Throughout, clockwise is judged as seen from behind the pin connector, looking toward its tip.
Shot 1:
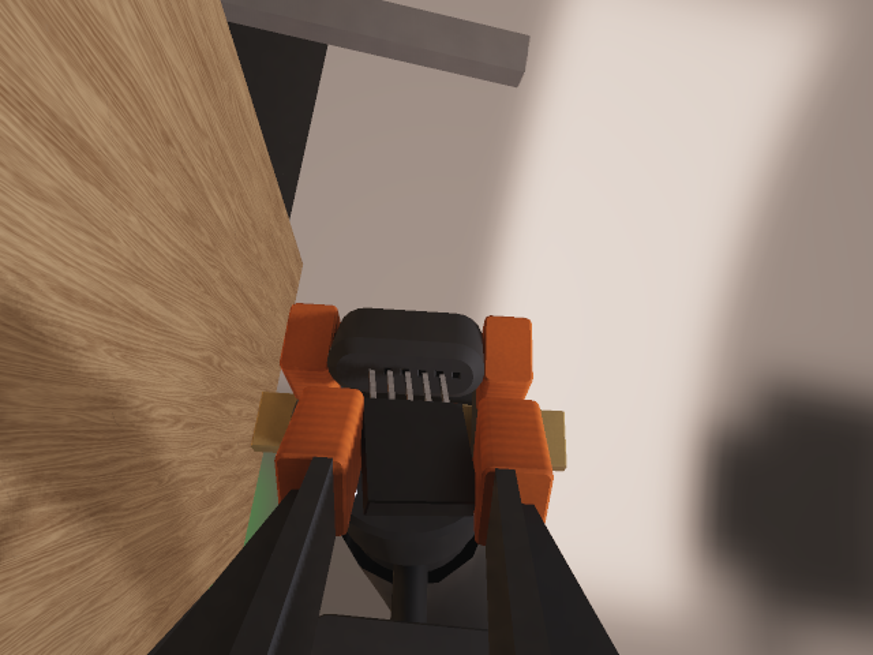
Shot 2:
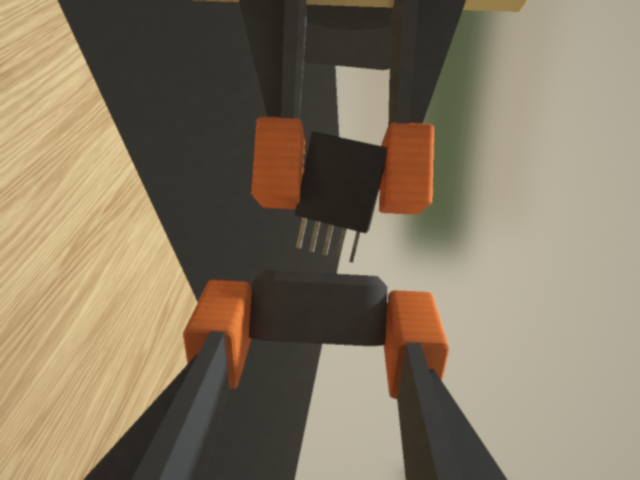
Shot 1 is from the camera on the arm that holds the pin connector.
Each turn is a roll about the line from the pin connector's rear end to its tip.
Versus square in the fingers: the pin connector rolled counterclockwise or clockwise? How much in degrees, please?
clockwise, 11.8°

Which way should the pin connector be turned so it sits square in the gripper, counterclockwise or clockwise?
counterclockwise
